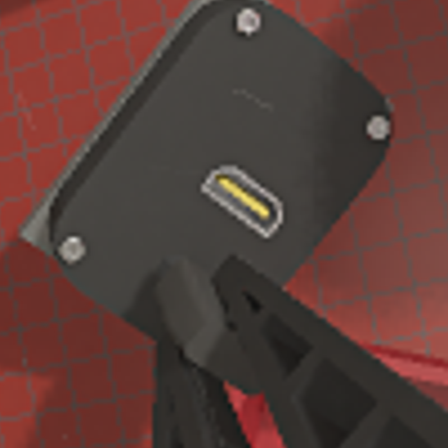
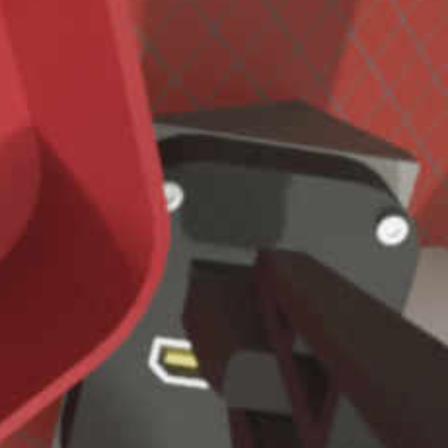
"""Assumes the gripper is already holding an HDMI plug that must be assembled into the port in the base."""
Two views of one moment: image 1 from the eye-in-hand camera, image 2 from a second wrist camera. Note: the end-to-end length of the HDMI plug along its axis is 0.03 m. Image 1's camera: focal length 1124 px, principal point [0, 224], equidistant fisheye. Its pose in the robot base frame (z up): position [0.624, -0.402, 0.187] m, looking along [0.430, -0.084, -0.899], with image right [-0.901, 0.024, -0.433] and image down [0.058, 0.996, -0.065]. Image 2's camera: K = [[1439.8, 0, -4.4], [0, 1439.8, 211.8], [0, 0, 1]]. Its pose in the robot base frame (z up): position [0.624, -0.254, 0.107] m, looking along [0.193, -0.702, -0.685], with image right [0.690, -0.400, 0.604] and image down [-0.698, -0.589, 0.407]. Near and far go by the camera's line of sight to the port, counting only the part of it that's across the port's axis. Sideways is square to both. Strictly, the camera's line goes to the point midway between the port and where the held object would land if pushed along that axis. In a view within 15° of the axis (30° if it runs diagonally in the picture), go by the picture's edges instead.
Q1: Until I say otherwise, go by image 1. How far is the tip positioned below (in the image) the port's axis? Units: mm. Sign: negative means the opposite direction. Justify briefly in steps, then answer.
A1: Tip at [195, 278], port at [246, 199]
Gap along the axis ≈ 4.2 mm
Pushed straight in, it lands at [190, 269]
Its miss has a component of 69.5 px down in the image
Scale that way ≈ 5.37 px/mm
Offset = 69.5 / 5.37 = 12.9 mm
Answer: +12.9
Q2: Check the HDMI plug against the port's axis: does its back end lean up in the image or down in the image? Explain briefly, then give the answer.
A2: Tip at [195, 278]
30 mm back along its center line: [232, 358]
If it were straight, that would be at [238, 351]
The difference has a component of 7.1 px down in the image
At about 6.05 px/mm, that's 7.1 / 6.05 = 1.2 mm
Its back end leans asin(1.2 / 30) = 2° that way, so its tip points up in the image
Answer: Down
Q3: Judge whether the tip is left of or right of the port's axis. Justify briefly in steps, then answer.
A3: Tip at [195, 278], port at [246, 199]
Gap along the axis ≈ 4.2 mm
Pushed straight in, it lands at [190, 269]
Its miss has a component of 51.6 px left
Scale that way ≈ 5.47 px/mm
Offset = 51.6 / 5.47 = 9.4 mm
Answer: Left
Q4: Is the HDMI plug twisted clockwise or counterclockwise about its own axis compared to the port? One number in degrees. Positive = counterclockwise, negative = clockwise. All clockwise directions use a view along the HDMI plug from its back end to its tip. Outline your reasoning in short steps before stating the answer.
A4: Across its tip, its midline runs from [187, 288] to [203, 268]
Matched to the port, that would run from [187, 287] to [203, 268]
So it's rolled about 1° counterclockwise
Answer: +1
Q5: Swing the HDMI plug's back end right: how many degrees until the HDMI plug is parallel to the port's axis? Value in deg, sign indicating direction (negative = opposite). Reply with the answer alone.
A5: +1
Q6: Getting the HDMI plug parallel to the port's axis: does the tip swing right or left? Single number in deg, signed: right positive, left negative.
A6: -1
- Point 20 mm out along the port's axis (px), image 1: [278, 236]
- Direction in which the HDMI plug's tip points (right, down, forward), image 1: [-0.03, -0.36, 0.93]
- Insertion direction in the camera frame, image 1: [-0.06, -0.32, 0.95]
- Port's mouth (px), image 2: [206, 366]
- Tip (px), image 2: [238, 278]
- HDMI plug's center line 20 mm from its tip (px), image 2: [269, 344]
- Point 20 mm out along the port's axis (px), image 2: [231, 443]
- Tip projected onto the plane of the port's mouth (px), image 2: [232, 265]
